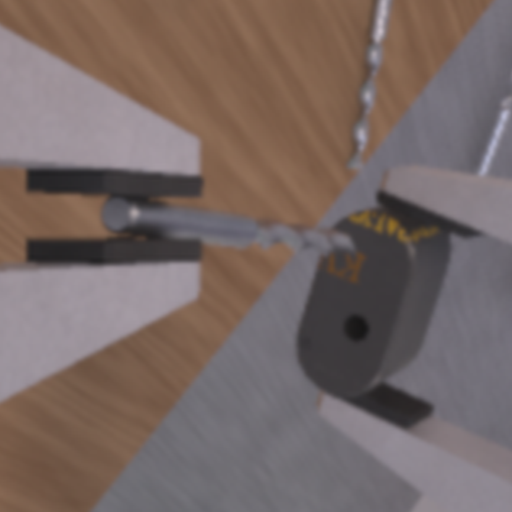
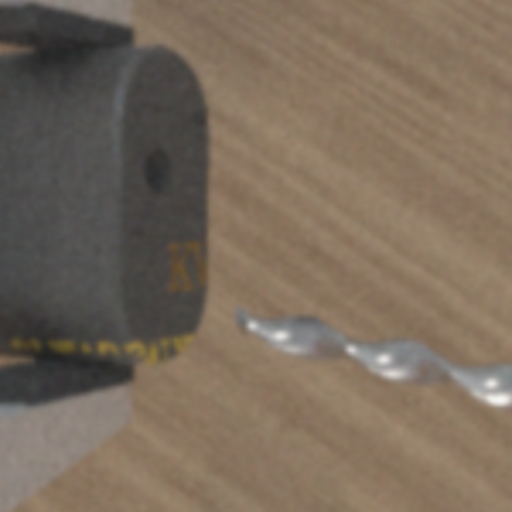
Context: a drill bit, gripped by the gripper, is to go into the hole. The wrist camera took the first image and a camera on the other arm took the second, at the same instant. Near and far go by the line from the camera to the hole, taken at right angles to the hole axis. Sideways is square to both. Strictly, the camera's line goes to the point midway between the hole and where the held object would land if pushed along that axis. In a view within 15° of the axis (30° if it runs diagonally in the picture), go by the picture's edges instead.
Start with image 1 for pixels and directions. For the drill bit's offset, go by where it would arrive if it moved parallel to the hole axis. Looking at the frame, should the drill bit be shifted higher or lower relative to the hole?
Lower
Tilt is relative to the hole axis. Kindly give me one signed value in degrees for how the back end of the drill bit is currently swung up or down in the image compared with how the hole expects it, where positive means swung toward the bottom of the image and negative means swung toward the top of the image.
-9°
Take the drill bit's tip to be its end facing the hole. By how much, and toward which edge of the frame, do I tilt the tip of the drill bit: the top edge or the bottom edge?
9° toward the top edge
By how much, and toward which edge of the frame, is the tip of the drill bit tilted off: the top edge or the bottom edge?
9° toward the bottom edge
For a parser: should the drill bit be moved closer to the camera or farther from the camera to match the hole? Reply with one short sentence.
It should be moved farther from the camera.
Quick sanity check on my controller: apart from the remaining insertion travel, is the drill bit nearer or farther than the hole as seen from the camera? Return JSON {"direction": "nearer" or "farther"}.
{"direction": "nearer"}
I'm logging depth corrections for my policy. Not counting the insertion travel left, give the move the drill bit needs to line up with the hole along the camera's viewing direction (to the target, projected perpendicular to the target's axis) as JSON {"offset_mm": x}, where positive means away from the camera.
{"offset_mm": 7.6}
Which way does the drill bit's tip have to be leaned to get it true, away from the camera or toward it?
Toward
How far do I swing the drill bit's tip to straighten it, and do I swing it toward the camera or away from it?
6°, toward the camera
